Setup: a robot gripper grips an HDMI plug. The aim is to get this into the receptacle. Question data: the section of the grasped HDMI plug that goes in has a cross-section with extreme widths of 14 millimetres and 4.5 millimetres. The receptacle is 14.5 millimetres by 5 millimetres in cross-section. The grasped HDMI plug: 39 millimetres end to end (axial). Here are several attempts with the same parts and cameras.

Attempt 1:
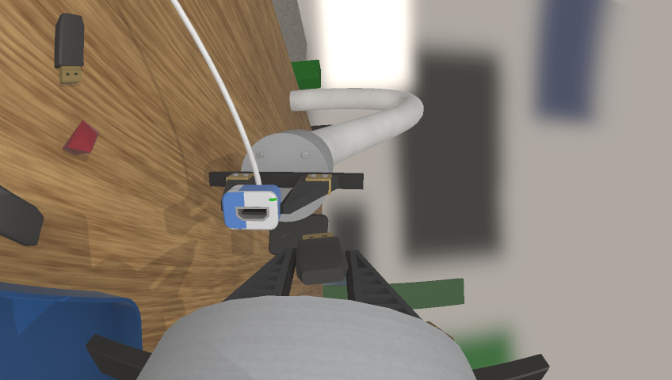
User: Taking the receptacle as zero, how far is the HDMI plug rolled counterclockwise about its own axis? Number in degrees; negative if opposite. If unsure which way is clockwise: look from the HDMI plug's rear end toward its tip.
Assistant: 5

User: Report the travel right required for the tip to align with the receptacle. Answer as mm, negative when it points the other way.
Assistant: -33.2

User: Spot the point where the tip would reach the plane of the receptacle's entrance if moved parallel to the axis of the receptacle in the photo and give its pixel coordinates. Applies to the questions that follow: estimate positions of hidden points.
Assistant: [318, 234]

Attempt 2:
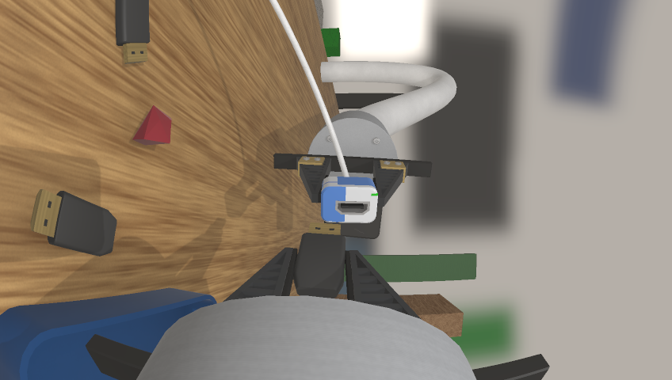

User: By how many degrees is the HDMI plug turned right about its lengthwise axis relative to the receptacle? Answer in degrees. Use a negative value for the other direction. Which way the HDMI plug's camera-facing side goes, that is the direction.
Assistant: 1

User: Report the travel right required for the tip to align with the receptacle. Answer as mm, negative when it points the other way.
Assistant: 13.2

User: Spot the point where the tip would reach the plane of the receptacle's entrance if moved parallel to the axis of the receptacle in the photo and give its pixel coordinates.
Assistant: [326, 217]

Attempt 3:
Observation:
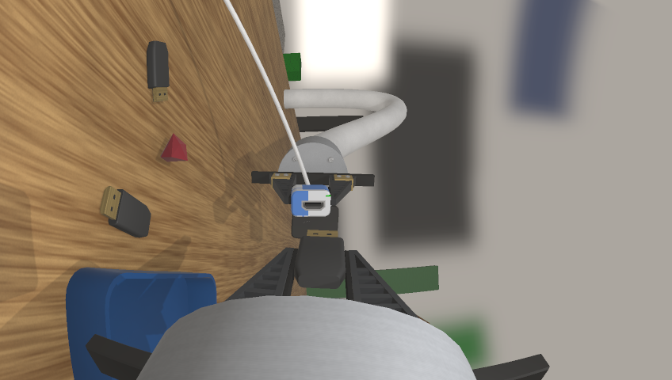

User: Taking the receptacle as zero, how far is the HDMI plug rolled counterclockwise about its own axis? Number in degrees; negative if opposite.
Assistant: 0

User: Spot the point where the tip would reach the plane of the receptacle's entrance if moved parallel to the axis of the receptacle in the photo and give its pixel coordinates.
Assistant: [312, 192]

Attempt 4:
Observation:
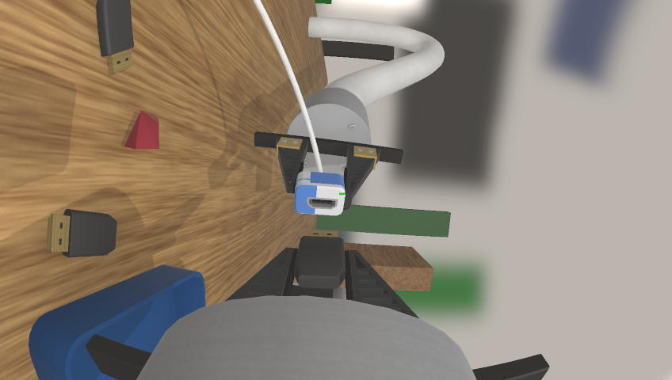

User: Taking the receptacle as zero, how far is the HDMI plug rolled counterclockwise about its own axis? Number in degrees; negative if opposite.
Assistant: 4

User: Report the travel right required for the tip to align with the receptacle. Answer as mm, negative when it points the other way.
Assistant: -0.1

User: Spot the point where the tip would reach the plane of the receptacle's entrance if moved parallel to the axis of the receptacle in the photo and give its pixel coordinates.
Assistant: [322, 200]

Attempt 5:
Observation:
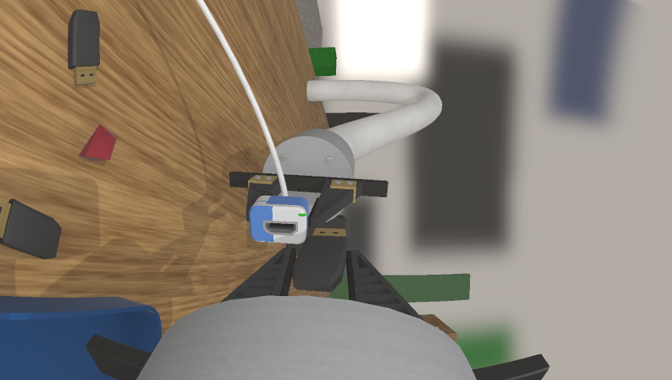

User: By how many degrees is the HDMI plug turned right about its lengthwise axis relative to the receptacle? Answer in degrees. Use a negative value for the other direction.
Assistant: -5

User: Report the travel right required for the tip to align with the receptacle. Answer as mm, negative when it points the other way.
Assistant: -23.6

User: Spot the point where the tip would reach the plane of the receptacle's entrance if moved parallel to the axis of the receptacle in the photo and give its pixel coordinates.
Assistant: [330, 231]

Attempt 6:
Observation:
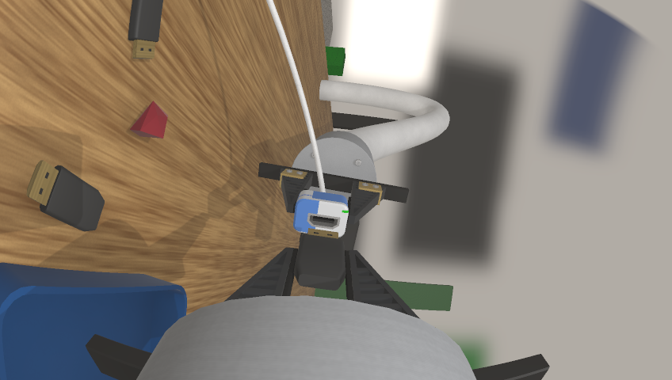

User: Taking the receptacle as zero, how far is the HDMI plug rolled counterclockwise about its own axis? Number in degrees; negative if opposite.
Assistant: 0

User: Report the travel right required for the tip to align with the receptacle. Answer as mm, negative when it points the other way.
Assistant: -0.1

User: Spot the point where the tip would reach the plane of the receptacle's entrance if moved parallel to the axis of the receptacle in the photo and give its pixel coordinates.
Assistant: [323, 221]

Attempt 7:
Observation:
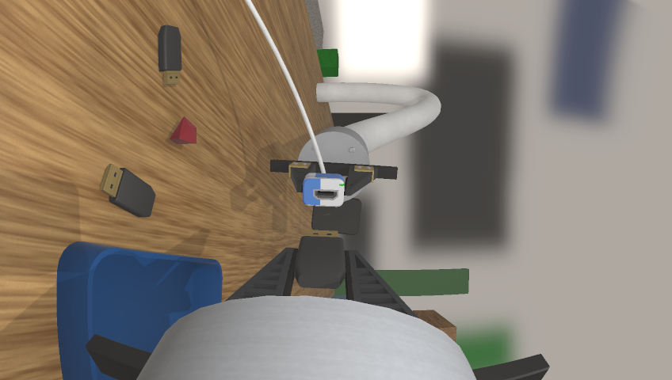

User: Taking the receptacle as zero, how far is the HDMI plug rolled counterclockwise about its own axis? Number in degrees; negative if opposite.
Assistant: 0

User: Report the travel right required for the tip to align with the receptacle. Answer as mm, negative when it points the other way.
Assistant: 0.0

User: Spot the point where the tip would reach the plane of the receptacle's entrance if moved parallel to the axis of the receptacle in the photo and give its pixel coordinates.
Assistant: [325, 194]

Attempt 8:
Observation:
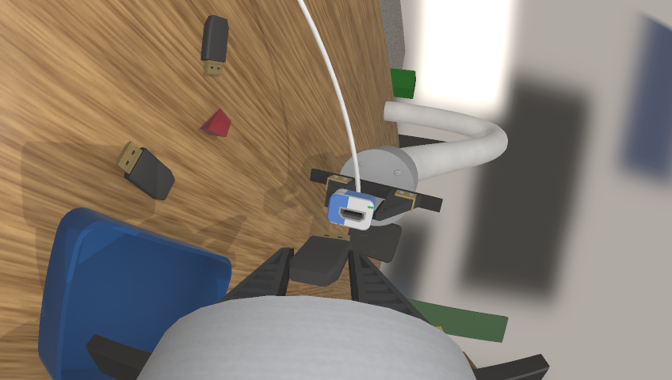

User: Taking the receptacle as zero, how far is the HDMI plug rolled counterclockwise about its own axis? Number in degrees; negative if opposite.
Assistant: 6

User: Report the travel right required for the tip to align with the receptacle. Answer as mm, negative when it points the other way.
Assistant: -0.2

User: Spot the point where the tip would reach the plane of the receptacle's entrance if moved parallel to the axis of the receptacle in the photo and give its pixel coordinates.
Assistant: [352, 211]
